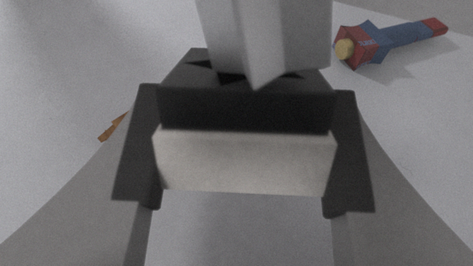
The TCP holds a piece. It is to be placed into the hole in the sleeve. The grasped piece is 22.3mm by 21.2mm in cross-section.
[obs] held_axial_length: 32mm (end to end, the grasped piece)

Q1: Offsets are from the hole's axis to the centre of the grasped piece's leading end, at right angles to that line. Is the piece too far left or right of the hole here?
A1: right

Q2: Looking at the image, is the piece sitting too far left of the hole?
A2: No

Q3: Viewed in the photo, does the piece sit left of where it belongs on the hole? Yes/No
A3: No

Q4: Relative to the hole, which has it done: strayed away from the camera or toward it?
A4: toward

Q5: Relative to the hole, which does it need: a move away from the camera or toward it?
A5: away

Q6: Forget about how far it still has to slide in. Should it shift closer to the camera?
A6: No

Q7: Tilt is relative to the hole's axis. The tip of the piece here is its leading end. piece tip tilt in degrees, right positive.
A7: 12

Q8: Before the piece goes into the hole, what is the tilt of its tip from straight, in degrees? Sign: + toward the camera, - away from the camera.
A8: -6°

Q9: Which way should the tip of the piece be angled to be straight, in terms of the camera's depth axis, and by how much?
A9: Toward the camera, 6°
